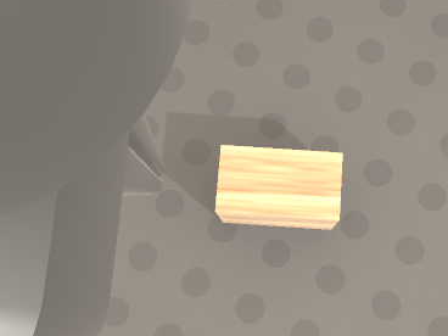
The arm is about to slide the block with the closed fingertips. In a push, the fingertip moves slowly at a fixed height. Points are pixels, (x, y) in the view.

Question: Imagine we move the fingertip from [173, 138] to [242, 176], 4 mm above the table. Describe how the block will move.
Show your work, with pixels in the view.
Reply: In the view, it goes mostly right.
The center of mass is at [279, 189]. Projected to the push's height, it's at [279, 194].
The push's line passes through the center of mass.
Pushing right, through the center of mass, slides it with almost no turn.
Answer: It slides along with almost no turn.
